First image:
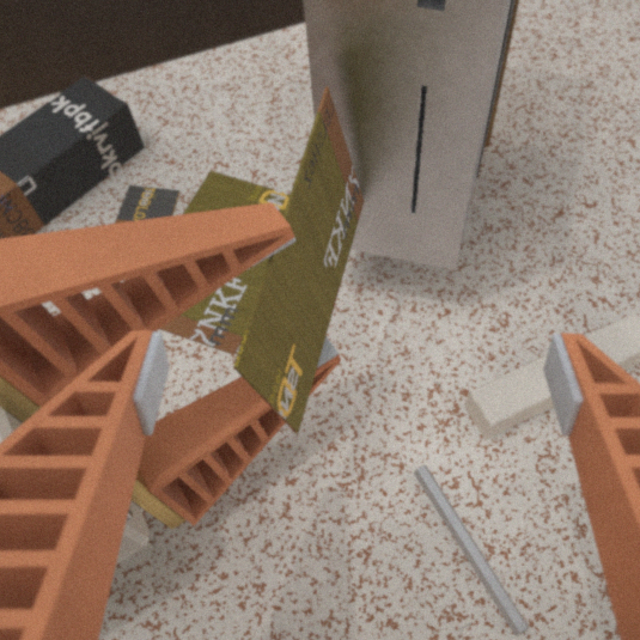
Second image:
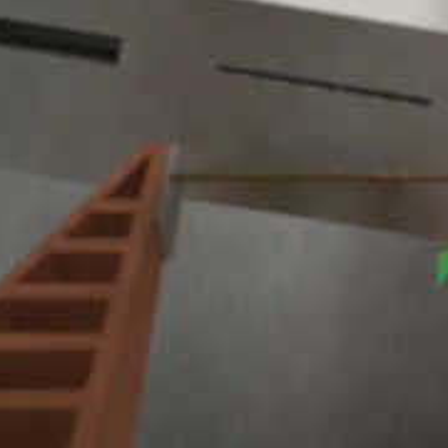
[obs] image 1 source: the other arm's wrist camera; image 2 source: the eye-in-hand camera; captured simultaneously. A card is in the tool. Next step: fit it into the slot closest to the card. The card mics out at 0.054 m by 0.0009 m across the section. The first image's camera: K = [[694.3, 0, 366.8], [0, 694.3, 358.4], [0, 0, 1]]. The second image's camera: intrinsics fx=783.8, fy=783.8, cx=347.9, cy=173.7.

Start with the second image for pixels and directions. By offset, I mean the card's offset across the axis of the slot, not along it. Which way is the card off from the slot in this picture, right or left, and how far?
Left, 4 mm
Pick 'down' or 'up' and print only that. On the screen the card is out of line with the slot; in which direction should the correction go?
up
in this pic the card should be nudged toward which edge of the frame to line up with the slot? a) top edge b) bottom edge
a
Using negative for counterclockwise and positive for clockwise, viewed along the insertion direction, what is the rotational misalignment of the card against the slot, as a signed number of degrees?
-9°
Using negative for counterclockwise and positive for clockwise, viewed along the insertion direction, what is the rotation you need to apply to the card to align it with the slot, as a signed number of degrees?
+9°
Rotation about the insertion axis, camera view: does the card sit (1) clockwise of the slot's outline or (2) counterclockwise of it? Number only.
2
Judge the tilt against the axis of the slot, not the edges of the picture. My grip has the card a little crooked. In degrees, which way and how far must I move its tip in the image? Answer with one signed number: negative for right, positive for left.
-7°
